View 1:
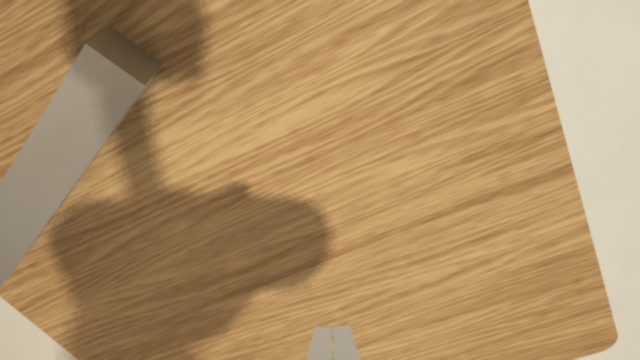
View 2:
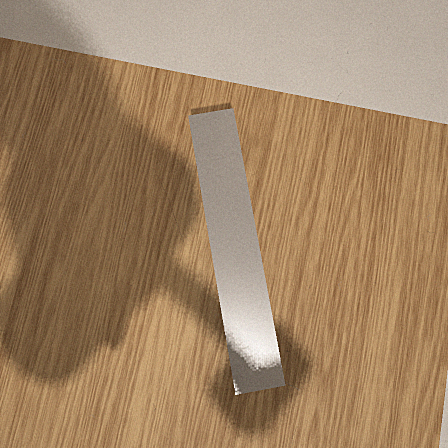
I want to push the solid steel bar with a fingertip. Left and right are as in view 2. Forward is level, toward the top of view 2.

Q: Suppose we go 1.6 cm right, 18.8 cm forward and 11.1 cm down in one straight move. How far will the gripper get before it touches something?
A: All the way
